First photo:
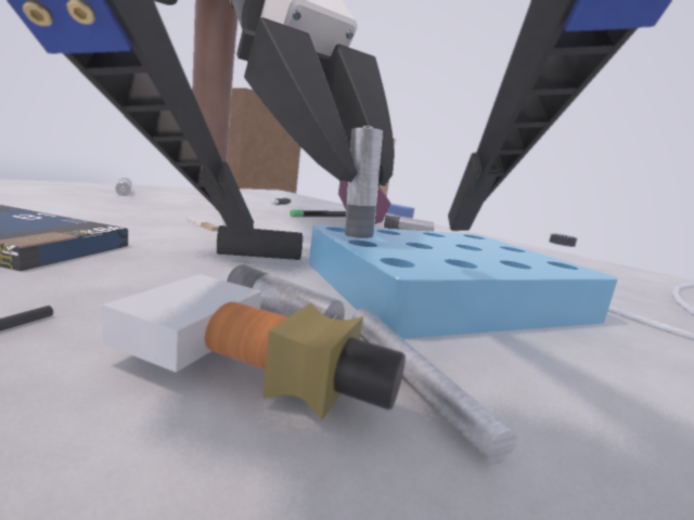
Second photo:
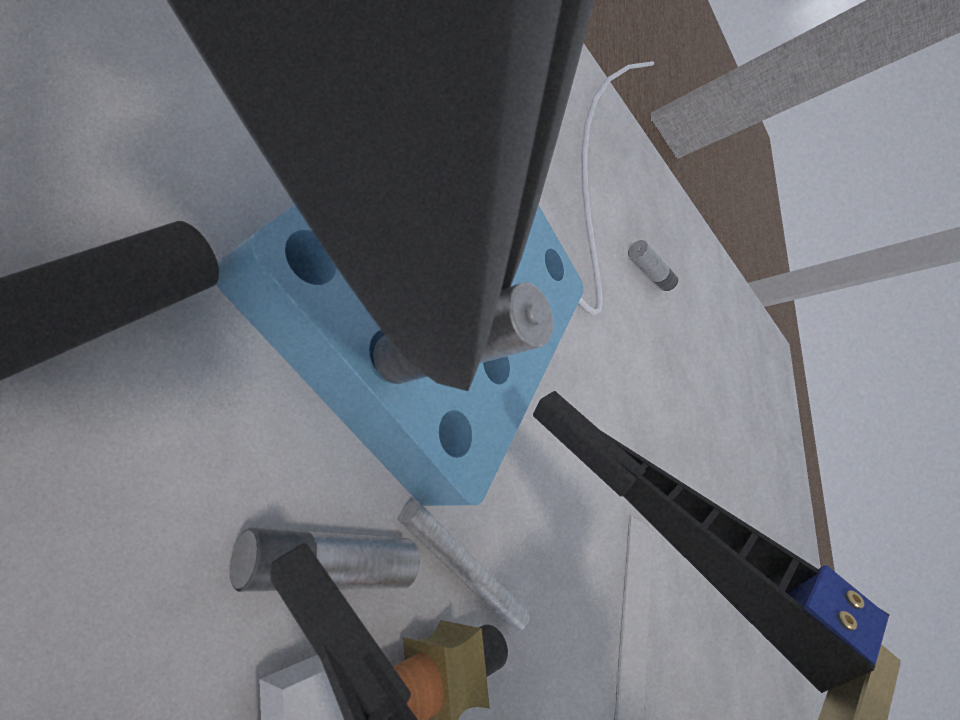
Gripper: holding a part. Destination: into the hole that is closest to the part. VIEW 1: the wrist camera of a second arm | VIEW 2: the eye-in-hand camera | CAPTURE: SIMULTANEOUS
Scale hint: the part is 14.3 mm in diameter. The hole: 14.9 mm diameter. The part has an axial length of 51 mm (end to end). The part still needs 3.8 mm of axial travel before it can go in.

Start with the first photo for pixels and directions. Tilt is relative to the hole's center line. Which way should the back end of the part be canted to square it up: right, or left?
It should be canted right.

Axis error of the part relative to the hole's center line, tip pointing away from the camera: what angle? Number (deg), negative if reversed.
-1

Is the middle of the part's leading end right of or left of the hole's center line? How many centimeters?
Left, 0.25 cm

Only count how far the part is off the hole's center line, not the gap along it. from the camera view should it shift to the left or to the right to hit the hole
to the right

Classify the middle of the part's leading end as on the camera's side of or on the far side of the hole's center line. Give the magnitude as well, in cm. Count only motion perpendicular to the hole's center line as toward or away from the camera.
Camera's side, 0.17 cm

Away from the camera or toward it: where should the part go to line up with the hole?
Away from it
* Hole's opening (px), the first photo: x=363, y=243
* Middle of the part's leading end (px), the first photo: x=359, y=235
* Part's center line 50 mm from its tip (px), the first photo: x=367, y=129
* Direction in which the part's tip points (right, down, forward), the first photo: [-0.07, 0.97, 0.21]
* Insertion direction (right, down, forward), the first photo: [-0.13, 0.96, 0.23]
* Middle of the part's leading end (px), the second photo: x=394, y=359
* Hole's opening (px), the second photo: x=390, y=353
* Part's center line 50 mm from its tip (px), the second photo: x=533, y=314
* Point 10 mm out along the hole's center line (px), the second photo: x=413, y=346
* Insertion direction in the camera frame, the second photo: [-0.74, 0.19, 0.64]
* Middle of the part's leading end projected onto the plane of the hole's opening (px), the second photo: x=386, y=361
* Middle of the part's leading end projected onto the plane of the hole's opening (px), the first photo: x=357, y=243
